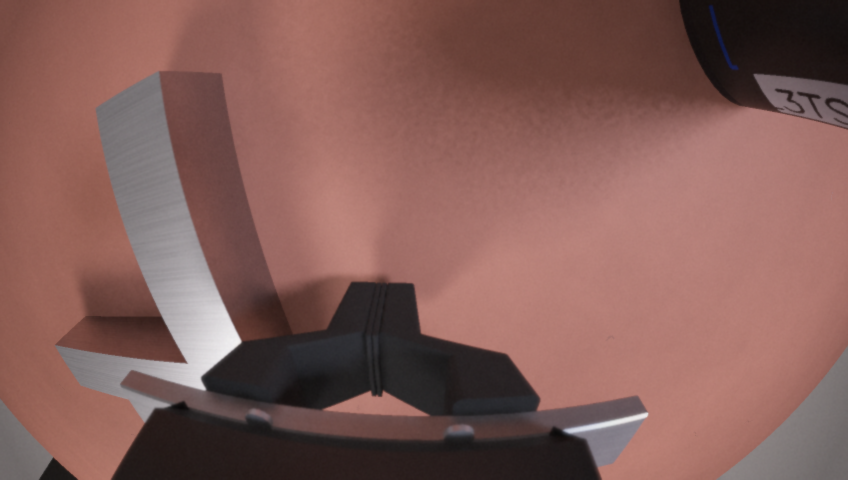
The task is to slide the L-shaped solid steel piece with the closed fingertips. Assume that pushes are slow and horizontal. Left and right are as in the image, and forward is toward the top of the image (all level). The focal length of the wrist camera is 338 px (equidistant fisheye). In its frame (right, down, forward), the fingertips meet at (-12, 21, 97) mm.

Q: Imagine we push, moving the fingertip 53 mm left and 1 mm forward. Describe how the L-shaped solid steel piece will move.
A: It slides along with almost no turn.
